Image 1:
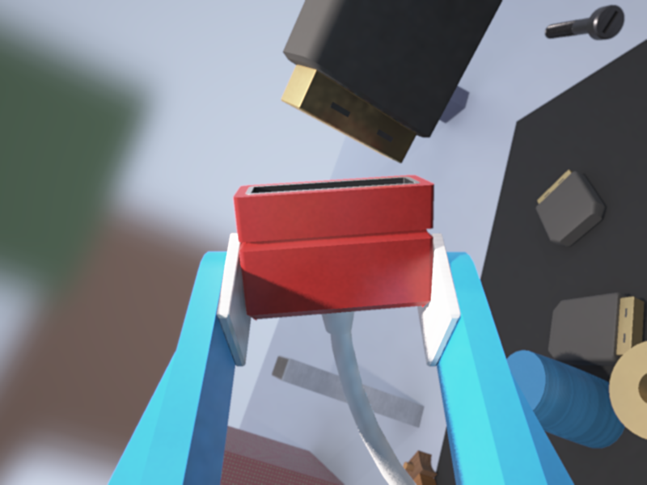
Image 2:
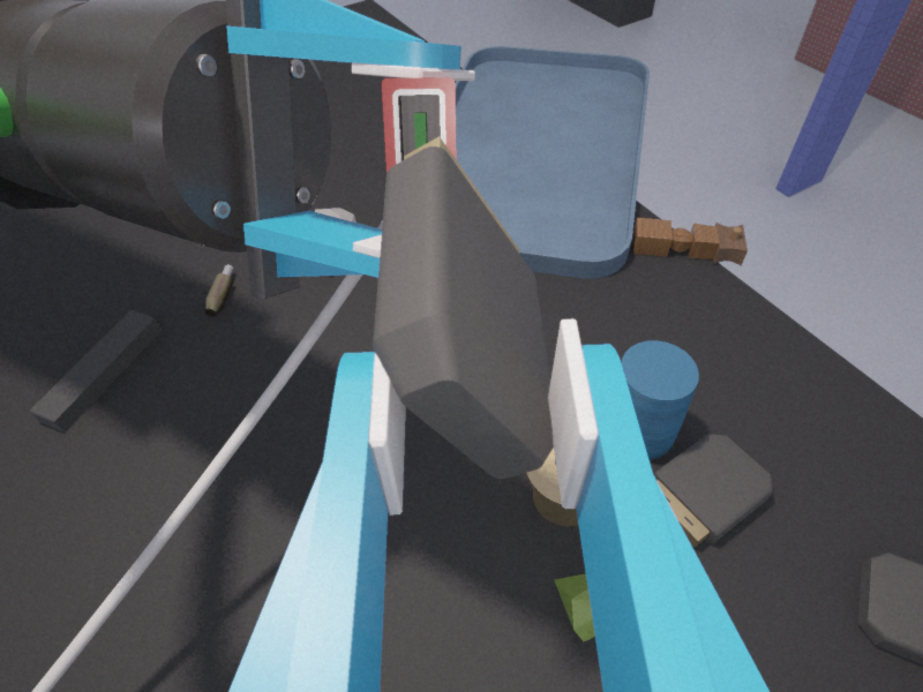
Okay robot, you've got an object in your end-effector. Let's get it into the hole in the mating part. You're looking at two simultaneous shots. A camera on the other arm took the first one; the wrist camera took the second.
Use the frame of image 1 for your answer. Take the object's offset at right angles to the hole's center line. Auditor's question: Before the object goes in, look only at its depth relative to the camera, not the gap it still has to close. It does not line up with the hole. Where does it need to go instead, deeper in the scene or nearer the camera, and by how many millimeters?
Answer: Nearer the camera, 8.7 mm

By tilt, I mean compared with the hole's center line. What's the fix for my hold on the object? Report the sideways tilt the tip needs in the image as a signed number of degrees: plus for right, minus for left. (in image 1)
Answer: 29°

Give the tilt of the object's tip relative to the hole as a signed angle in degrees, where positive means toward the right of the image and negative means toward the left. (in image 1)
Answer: -29°

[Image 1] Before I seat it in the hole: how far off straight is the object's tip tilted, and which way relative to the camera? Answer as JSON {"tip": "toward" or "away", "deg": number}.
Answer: {"tip": "toward", "deg": 4}

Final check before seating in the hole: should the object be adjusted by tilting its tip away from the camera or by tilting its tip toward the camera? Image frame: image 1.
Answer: It should be adjusted by tilting its tip 4° away from the camera.

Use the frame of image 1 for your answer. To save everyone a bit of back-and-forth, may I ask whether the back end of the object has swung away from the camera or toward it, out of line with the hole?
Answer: Away

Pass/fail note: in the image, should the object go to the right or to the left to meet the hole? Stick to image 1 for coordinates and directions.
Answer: To the left

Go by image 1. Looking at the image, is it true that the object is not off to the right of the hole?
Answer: No
